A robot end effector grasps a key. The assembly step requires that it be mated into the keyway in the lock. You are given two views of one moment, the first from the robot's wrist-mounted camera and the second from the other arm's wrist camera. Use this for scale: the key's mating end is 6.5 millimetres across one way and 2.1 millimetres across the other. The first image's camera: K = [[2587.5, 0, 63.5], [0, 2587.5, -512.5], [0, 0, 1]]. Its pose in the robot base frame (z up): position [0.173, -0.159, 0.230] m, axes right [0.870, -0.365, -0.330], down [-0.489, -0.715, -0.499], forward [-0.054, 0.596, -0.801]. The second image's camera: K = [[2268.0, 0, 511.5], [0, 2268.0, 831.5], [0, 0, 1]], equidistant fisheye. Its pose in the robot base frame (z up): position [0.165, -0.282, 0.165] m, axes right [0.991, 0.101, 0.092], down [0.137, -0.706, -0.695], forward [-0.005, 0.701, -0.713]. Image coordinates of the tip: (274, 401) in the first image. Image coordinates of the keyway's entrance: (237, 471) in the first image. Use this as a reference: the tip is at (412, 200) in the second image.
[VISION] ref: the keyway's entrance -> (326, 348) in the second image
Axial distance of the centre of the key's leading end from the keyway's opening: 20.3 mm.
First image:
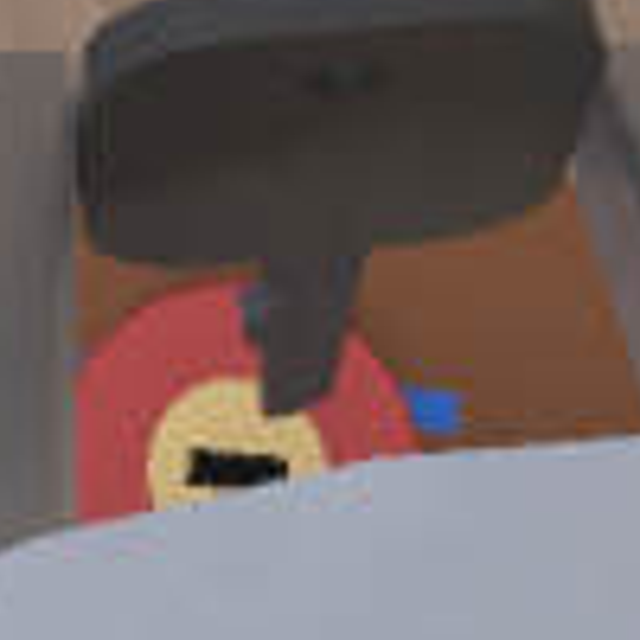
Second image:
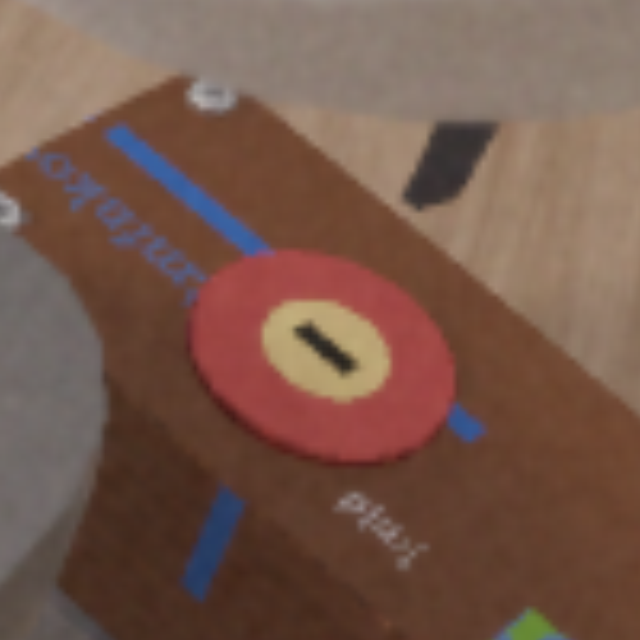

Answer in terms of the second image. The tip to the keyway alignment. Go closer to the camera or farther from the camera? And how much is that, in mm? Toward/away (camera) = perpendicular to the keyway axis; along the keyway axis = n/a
1 mm closer
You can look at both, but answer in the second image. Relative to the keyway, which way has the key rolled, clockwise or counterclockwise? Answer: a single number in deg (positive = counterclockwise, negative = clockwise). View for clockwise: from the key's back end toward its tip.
12
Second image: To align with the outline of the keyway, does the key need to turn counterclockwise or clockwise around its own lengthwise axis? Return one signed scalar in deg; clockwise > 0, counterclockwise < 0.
12
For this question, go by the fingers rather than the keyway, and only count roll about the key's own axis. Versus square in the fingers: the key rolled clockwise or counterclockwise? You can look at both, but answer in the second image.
Counterclockwise
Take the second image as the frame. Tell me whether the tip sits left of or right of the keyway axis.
Right
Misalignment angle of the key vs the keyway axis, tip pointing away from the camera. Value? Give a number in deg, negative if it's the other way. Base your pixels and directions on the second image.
-9
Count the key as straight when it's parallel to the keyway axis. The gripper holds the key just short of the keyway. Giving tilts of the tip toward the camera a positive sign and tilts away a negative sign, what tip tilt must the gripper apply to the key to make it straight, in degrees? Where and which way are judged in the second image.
-9°
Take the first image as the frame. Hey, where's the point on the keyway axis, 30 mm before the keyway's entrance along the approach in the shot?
(266, 386)
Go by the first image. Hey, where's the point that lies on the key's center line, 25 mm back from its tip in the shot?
(307, 238)
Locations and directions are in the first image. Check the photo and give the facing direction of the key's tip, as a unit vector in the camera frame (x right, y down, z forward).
[-0.01, 0.64, 0.77]
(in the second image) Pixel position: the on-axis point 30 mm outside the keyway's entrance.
(433, 118)
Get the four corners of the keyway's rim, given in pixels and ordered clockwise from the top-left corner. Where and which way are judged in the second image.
(290, 331), (307, 320), (361, 366), (344, 377)
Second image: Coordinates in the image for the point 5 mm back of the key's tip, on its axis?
(437, 157)
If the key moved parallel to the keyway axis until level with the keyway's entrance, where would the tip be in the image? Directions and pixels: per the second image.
(341, 351)
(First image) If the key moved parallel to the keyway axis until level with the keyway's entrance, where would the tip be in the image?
(253, 457)
